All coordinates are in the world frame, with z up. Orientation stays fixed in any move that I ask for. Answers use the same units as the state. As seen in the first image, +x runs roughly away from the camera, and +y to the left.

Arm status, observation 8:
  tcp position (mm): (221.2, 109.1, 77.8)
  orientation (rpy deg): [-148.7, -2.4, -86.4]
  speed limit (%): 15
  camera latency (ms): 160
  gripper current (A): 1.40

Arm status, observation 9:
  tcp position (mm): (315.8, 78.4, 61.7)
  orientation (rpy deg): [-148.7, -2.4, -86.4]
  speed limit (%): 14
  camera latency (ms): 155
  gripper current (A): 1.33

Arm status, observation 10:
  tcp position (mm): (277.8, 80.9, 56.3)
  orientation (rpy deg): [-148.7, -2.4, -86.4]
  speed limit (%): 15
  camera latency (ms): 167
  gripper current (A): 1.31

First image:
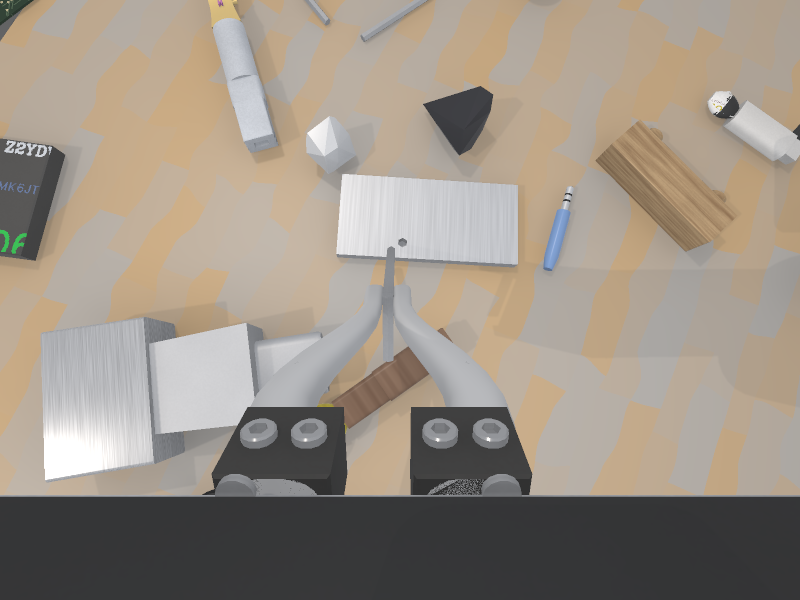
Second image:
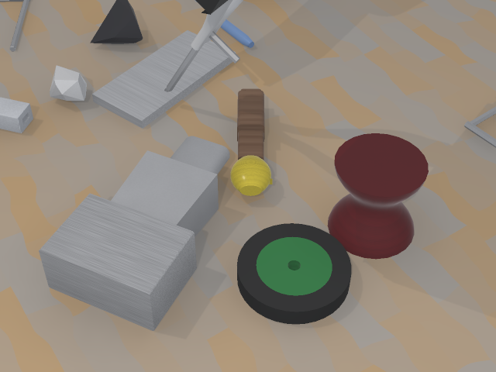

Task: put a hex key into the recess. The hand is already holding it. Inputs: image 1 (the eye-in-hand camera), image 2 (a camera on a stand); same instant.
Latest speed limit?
15%
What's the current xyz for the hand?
(277.8, 80.9, 56.3)
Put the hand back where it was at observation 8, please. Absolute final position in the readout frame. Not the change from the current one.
(221.2, 109.1, 77.8)
